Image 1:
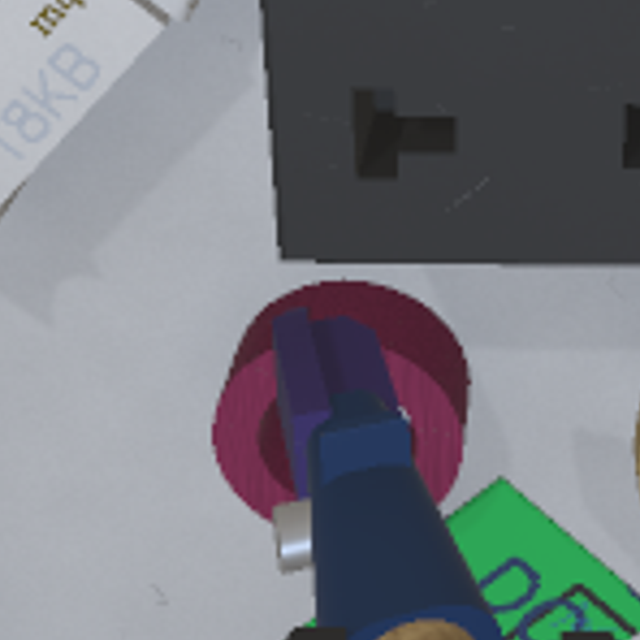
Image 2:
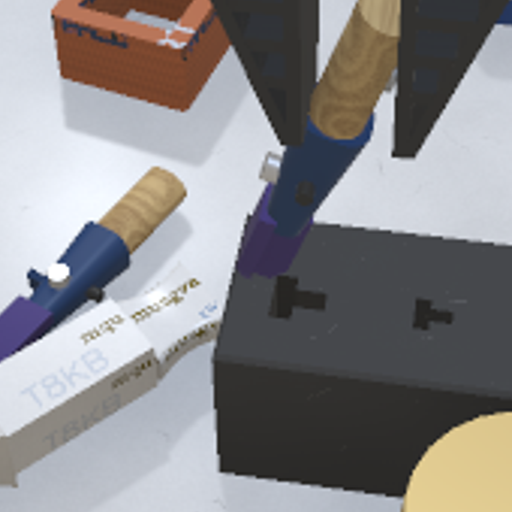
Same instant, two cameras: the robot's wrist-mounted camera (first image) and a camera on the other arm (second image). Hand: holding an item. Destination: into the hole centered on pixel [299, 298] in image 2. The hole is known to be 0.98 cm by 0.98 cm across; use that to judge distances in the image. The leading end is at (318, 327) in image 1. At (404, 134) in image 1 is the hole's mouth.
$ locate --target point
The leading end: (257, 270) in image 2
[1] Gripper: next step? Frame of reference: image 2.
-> Swing the item's rear end 19 degrees left and 2 degrees away from the camera, pivoting on its leading end. Move the item 7.2 mm right and 8.0 mm away from the camera. Then guide it straight in.
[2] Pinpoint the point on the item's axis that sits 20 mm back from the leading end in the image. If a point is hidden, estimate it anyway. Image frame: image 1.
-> (359, 481)
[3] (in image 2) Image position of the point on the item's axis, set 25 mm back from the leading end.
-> (305, 176)
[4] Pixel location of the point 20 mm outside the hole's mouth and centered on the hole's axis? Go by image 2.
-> (299, 224)
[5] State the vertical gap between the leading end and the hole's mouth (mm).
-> 17.5
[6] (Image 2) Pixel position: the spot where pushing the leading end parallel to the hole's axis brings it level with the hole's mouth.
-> (259, 335)
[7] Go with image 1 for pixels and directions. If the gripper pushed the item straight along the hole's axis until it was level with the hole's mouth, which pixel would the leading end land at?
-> (349, 216)
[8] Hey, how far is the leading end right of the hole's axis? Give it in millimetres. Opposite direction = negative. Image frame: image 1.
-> -3.2
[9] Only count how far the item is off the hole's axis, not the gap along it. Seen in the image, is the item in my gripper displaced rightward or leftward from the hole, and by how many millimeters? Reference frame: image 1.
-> Leftward, 3.2 mm
